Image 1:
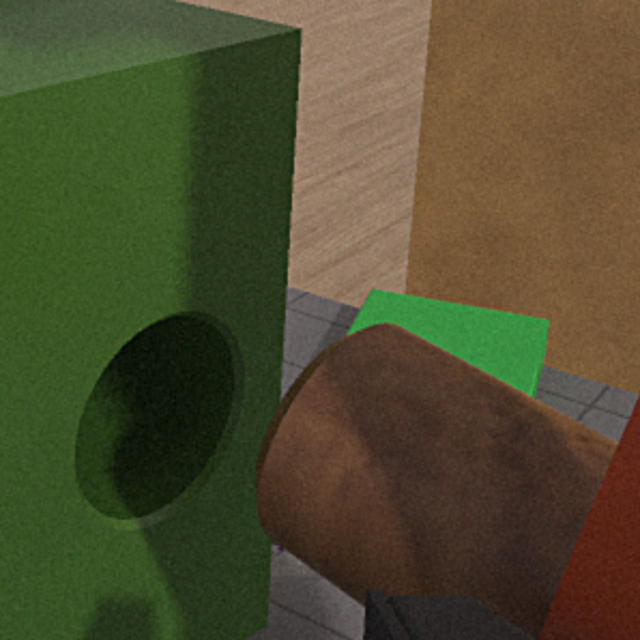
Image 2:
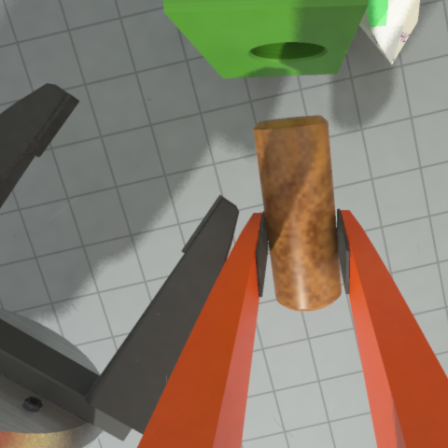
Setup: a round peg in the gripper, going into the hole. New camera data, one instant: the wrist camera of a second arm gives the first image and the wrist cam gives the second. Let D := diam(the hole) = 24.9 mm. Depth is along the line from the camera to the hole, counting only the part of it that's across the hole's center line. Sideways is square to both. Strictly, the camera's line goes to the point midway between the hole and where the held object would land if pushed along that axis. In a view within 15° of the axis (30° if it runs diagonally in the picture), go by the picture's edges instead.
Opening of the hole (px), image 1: [163, 421]
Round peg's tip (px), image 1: [322, 423]
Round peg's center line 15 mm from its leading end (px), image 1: [457, 508]
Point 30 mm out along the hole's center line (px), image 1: [380, 549]
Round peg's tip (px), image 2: [290, 118]
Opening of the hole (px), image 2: [287, 53]
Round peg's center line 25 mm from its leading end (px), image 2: [298, 195]
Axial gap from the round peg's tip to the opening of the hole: 22.3 mm
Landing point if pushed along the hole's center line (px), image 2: [286, 45]
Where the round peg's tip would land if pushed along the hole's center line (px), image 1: [164, 342]
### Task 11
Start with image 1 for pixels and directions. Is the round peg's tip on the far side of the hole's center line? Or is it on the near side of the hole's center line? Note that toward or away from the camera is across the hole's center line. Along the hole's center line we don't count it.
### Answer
Near side
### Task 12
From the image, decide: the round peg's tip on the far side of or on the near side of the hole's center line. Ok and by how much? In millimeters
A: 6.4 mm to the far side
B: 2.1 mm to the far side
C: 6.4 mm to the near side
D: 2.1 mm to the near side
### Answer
C
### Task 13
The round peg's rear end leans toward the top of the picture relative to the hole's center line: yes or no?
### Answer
No
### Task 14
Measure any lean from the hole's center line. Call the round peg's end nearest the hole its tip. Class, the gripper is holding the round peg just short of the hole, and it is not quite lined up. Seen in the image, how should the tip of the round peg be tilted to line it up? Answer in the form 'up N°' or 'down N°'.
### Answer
down 4°
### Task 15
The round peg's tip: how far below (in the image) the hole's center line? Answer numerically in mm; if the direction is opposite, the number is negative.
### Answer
-7.8
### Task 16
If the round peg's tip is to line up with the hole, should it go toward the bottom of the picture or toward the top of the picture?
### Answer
Down
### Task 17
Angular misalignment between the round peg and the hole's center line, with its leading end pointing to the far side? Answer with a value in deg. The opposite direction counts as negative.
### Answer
-8
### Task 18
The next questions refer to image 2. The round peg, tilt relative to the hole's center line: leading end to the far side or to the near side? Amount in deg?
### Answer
Near side, 8 degrees
